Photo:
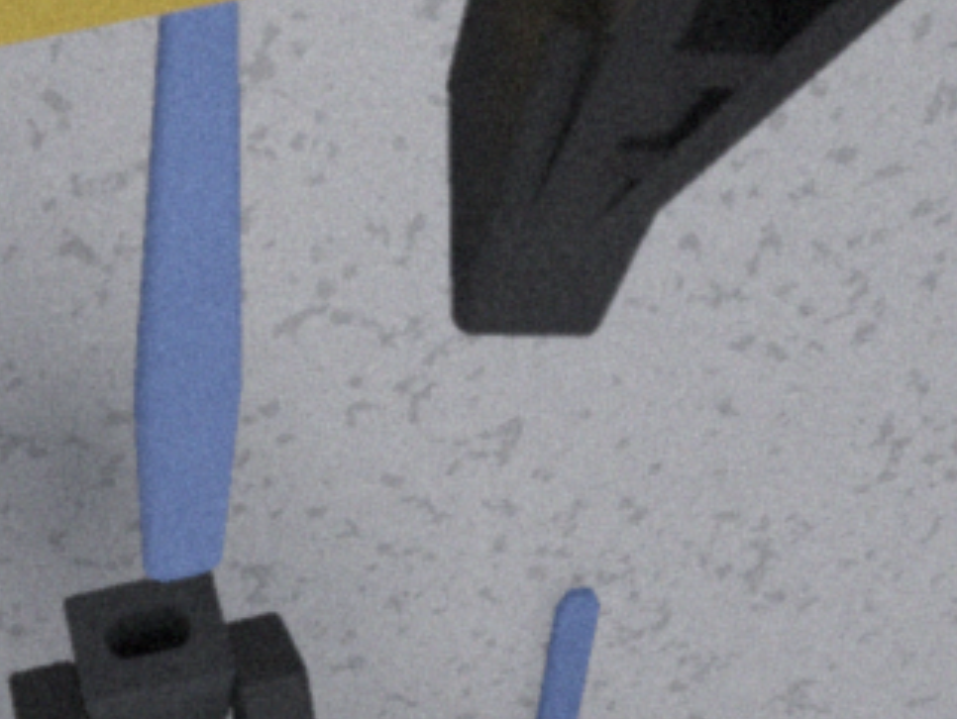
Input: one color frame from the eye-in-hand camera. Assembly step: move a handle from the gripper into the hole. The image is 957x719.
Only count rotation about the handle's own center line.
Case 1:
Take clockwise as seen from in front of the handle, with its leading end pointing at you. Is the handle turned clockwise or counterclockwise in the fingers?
clockwise

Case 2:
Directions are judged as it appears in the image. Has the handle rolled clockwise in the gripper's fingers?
no

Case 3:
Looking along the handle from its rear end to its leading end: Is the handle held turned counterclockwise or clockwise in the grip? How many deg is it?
counterclockwise, 14°

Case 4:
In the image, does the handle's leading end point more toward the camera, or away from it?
away
